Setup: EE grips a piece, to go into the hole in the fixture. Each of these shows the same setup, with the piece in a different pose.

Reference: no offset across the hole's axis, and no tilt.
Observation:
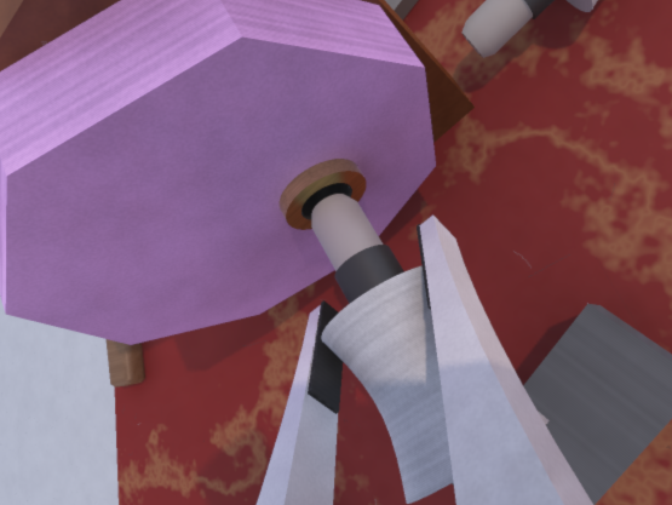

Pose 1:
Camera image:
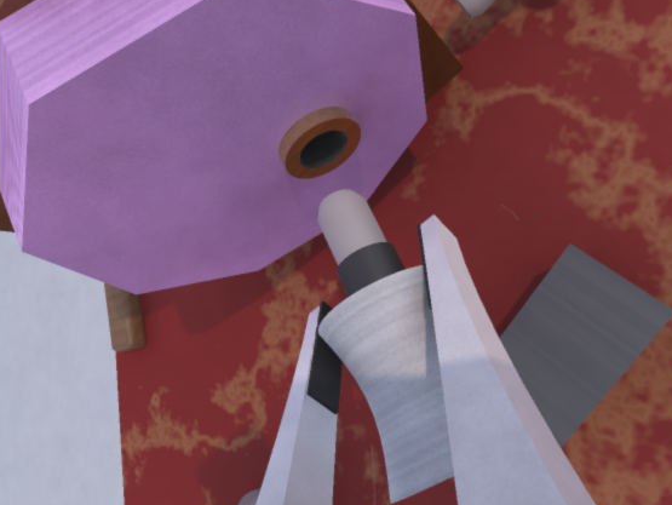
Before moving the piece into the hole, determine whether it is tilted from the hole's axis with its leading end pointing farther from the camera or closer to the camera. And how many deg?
Farther, 3°

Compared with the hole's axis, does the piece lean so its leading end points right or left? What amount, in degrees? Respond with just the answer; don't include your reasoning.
Right, 5°

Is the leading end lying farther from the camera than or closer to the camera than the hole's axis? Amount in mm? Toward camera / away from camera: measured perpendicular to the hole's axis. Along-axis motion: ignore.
Closer, 3 mm
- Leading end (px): (337, 201)
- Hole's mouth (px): (323, 150)
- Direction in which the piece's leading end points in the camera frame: [-0.41, -0.85, 0.34]

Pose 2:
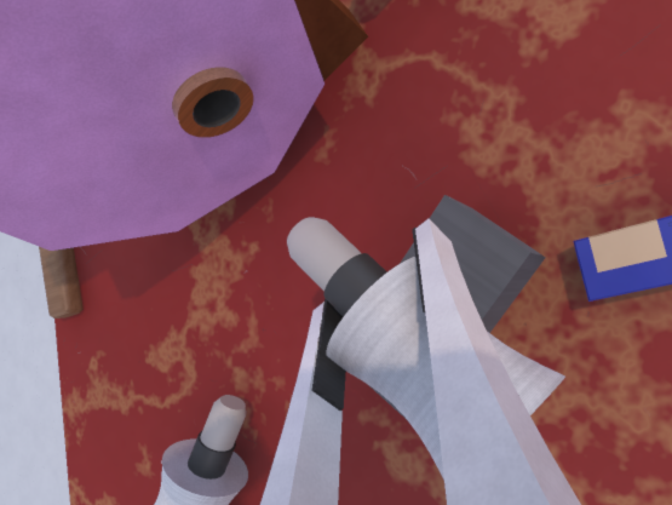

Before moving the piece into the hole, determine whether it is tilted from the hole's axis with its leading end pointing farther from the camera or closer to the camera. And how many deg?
Farther, 8°

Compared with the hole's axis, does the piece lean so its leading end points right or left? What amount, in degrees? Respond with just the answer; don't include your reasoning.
Left, 13°

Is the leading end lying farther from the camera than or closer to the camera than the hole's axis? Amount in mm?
Closer, 4 mm
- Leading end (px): (302, 232)
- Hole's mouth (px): (217, 109)
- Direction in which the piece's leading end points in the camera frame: [-0.68, -0.65, 0.34]

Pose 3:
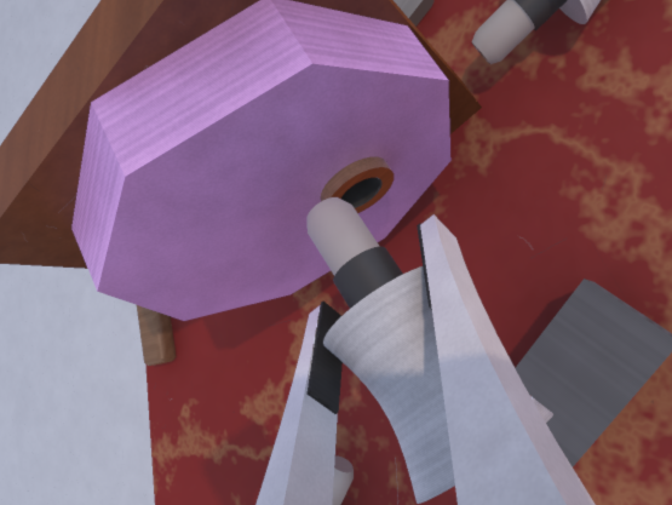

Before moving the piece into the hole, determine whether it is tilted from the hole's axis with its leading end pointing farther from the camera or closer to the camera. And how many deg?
0°

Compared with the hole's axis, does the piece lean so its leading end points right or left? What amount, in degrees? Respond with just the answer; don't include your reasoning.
Left, 2°

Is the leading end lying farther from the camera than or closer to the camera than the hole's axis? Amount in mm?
Closer, 24 mm
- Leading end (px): (324, 210)
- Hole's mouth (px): (360, 193)
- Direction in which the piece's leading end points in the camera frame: [-0.52, -0.80, 0.29]

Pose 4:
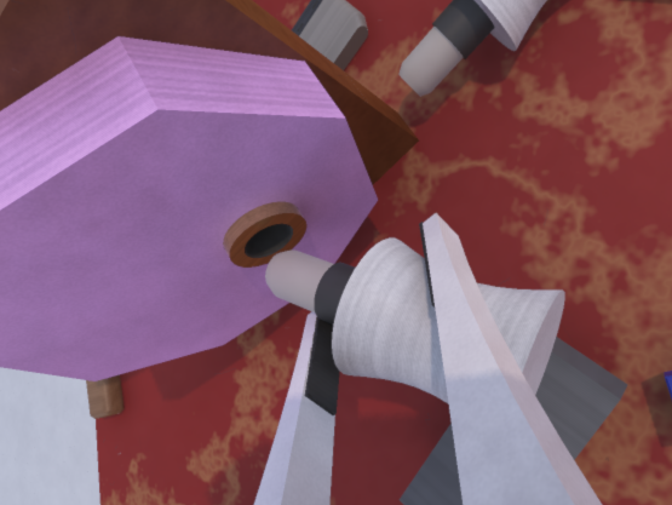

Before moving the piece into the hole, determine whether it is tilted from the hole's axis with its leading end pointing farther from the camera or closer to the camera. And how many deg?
Farther, 17°

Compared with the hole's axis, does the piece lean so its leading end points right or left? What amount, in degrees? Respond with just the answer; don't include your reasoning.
Left, 31°

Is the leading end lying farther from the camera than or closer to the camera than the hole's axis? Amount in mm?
0 mm
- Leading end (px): (278, 270)
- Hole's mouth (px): (269, 241)
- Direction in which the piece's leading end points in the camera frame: [-0.85, -0.31, 0.43]

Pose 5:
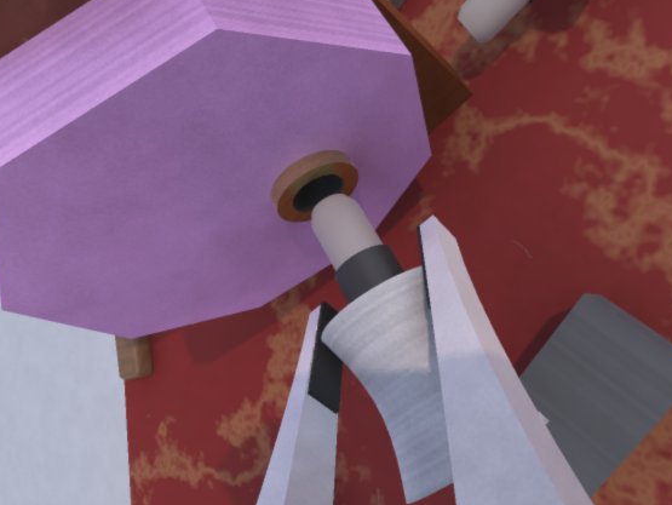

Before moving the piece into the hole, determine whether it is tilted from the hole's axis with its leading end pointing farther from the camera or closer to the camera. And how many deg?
0°

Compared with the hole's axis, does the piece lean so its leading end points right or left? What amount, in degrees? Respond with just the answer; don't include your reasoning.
0°

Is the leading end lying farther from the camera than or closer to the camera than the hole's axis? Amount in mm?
Farther, 2 mm
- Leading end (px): (329, 206)
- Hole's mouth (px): (318, 193)
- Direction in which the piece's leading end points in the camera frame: [-0.48, -0.82, 0.31]

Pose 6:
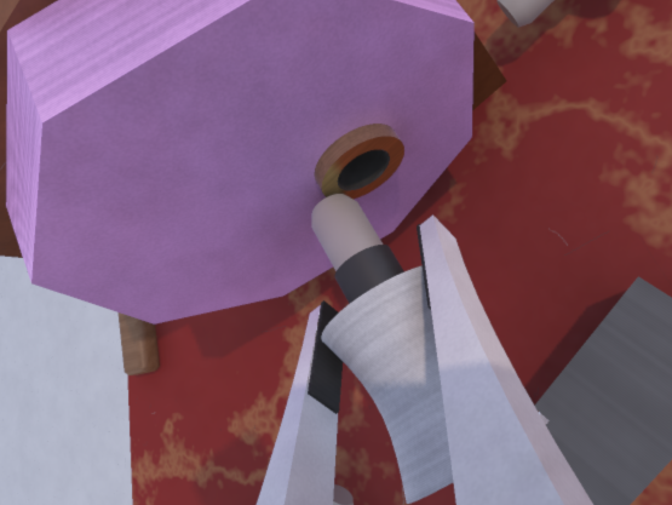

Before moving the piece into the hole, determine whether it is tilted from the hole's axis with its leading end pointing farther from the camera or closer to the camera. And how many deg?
0°

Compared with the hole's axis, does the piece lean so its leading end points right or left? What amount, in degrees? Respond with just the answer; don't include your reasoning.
0°

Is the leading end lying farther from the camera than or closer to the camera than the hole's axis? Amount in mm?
Farther, 6 mm
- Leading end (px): (329, 206)
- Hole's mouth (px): (363, 170)
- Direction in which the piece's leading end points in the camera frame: [-0.48, -0.82, 0.31]

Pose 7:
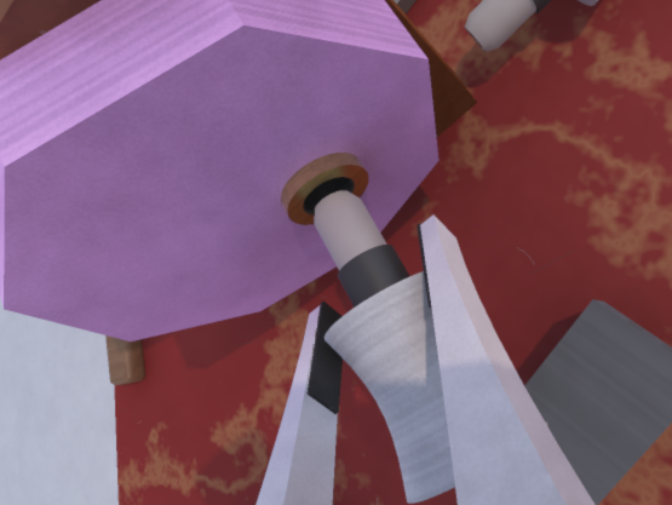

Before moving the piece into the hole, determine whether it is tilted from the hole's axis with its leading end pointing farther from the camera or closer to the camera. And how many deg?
Closer, 4°

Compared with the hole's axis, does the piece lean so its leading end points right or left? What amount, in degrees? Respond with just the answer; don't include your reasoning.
Right, 1°

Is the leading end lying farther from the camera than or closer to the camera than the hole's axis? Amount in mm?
0 mm
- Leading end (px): (332, 203)
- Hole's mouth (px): (329, 196)
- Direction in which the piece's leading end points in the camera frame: [-0.47, -0.84, 0.25]
